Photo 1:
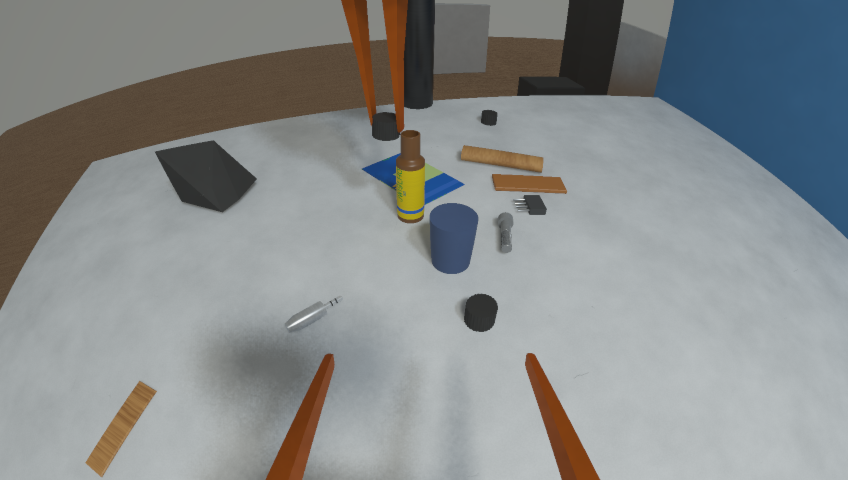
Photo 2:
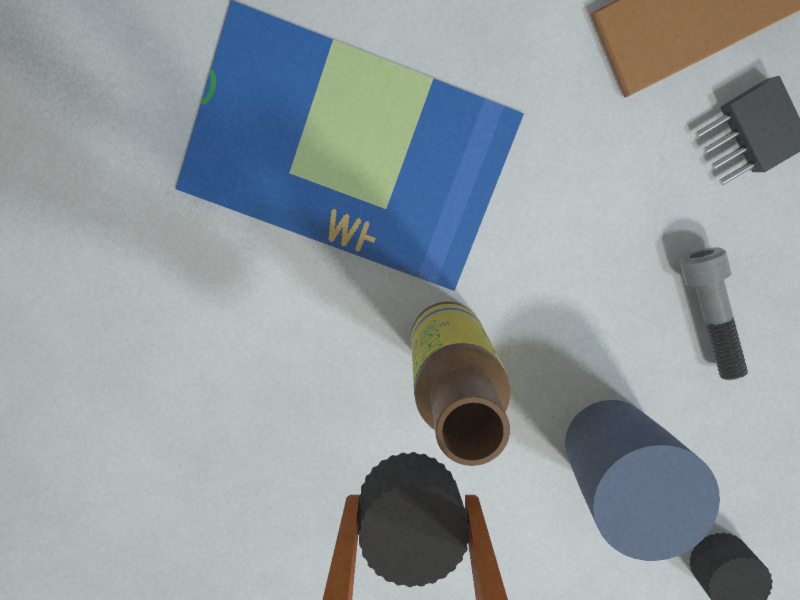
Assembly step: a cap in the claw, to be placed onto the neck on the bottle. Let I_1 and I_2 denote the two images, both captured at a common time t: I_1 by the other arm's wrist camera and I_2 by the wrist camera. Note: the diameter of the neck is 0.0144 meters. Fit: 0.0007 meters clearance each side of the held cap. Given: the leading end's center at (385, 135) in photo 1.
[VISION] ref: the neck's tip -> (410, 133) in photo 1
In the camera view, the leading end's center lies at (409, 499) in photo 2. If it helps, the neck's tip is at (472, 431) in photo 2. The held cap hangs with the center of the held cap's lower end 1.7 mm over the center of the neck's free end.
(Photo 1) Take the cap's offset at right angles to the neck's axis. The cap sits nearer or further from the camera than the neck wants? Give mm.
Nearer, 5.1 mm.
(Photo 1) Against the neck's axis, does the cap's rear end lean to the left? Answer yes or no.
no
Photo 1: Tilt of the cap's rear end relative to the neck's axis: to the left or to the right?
right
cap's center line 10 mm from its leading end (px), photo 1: (386, 122)
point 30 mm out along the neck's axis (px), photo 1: (410, 94)
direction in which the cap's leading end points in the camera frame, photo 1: [-0.08, 0.77, 0.64]
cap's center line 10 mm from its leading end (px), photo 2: (413, 525)
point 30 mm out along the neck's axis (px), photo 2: (494, 512)
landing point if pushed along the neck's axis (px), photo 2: (409, 495)
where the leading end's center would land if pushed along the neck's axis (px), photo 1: (385, 137)
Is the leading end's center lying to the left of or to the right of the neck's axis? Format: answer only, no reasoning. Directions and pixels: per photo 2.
left
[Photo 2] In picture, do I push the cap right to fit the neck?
Yes
